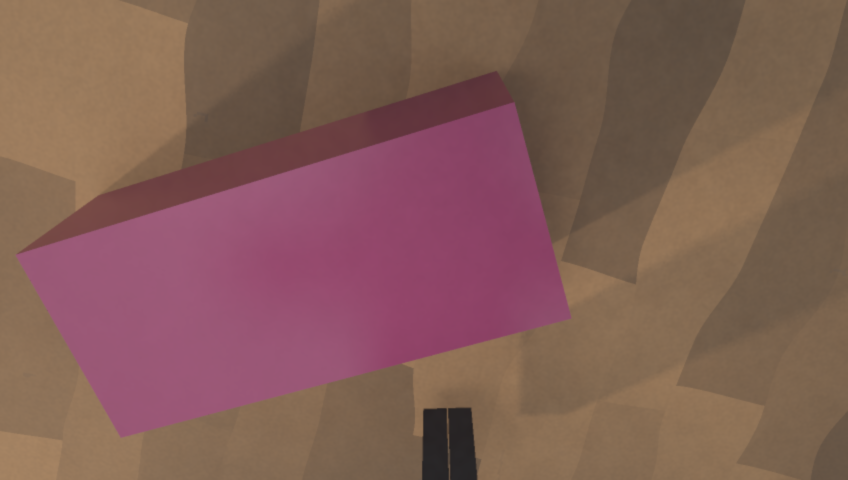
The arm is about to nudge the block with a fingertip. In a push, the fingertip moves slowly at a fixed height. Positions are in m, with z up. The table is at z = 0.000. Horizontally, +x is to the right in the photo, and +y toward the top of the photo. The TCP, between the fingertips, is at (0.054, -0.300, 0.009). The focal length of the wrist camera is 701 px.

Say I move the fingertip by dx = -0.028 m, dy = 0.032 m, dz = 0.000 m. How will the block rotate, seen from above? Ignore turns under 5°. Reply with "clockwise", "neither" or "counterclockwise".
clockwise
